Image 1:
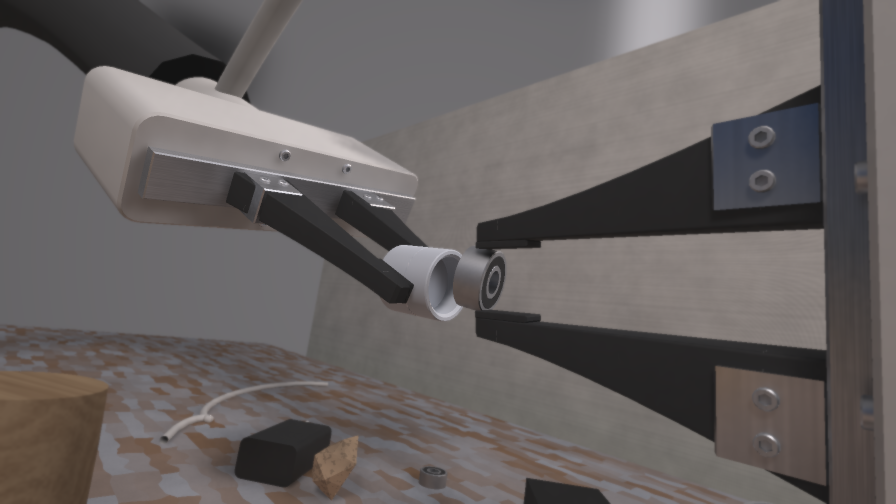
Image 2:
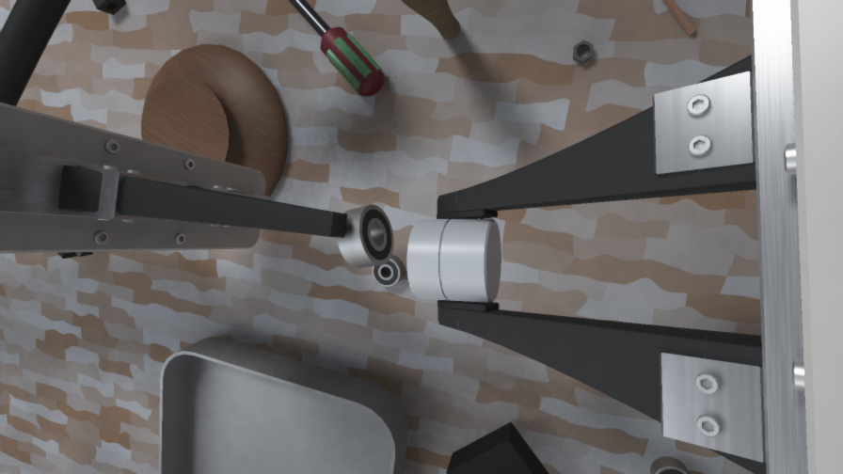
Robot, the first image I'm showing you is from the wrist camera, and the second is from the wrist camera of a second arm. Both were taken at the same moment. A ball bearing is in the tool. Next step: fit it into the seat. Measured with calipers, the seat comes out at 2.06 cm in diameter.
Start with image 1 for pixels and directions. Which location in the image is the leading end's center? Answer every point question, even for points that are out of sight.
[468, 275]
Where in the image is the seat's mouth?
[449, 285]
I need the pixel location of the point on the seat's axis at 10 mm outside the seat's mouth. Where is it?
[472, 289]
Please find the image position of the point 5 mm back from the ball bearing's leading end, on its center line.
[482, 279]
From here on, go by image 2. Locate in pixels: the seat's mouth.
[421, 258]
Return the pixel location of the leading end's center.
[377, 234]
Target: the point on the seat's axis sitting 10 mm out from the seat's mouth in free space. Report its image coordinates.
[393, 258]
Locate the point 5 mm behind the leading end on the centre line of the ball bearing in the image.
[365, 236]
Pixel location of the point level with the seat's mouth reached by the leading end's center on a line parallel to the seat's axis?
[415, 234]
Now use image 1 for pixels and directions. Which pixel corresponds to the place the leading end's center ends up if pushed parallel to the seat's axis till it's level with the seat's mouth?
[436, 271]
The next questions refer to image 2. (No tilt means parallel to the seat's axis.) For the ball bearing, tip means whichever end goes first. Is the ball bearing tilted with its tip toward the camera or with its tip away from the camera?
It's tilted 7° with its tip toward the camera.
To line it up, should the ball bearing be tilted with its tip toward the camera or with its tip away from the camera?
Tilt it 7° with its tip away from the camera.
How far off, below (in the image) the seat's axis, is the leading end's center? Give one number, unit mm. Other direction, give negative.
-8
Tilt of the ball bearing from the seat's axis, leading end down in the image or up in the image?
up
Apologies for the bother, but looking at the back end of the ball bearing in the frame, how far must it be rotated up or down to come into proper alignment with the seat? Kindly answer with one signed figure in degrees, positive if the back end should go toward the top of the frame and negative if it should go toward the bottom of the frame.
+10°
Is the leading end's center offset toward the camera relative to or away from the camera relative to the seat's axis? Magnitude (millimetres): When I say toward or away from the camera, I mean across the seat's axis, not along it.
toward, 5 mm
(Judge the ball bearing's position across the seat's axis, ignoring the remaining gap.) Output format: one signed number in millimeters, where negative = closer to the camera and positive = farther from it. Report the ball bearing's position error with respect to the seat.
-5
